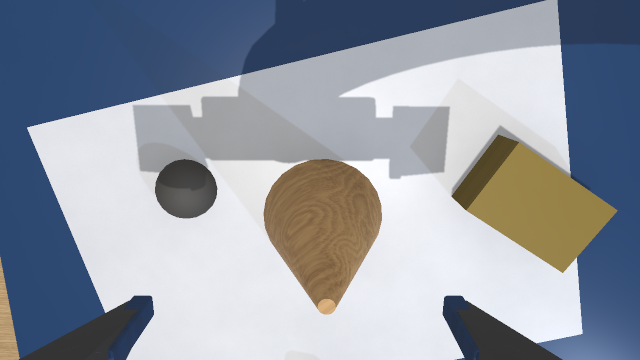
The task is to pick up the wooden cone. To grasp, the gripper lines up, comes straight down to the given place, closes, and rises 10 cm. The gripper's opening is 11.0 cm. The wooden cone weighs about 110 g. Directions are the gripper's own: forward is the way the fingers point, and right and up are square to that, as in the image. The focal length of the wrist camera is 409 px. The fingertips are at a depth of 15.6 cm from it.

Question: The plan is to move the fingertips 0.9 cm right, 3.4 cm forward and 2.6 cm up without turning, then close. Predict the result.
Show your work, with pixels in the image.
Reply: Open fingertips: (197, 209) and (444, 210)
Their height above the table: 8.2 cm
Way in: clear.
Between the pads: nothing. They close 1.9 cm to the side of it.
Answer: The fingers miss it, and close on air.
